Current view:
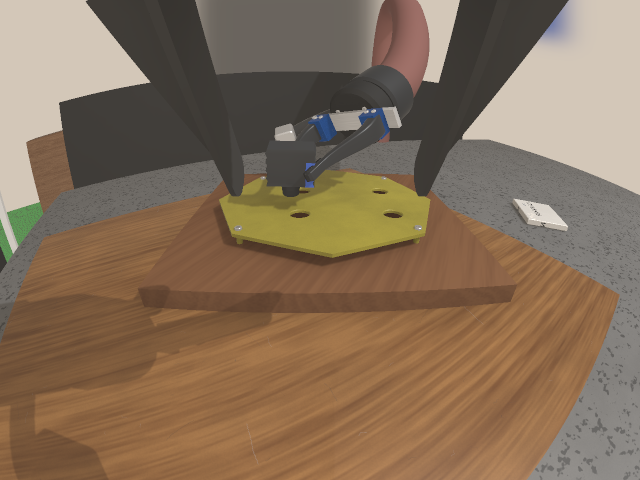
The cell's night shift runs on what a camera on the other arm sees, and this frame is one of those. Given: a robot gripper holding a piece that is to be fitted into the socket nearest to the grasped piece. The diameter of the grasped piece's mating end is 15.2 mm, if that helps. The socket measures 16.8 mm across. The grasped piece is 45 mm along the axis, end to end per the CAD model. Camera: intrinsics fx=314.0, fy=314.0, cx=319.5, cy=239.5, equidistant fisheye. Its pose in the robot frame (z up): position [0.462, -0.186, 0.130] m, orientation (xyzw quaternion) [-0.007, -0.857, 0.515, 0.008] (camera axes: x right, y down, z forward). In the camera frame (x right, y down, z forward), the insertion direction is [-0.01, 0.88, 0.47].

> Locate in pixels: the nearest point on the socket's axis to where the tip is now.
[299, 200]
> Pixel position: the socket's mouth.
[299, 213]
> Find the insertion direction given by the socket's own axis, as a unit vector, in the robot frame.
[0.00, 0.00, -1.00]
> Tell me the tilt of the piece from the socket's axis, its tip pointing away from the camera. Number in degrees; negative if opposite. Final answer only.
12
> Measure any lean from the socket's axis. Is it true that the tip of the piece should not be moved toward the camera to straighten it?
No
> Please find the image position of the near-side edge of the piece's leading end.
[290, 197]
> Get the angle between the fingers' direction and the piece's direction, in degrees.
74°
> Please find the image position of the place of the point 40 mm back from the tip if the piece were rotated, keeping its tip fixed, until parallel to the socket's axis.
[289, 147]
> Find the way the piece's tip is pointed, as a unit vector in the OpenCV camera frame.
[-0.05, 0.76, 0.64]
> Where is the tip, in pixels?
[290, 192]
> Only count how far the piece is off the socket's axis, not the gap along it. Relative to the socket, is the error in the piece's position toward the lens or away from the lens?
Away from the lens
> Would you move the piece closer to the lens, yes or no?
Yes
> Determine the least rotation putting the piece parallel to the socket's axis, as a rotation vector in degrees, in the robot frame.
[12, 2, 0]
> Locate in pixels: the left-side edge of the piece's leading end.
[282, 192]
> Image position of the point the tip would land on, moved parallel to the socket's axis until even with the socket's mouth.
[291, 205]
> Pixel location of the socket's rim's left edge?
[289, 213]
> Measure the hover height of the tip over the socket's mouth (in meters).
0.0119 m
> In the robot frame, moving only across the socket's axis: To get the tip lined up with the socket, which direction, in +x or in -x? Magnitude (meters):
-x, 0.0081 m
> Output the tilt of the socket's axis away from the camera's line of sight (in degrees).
67°
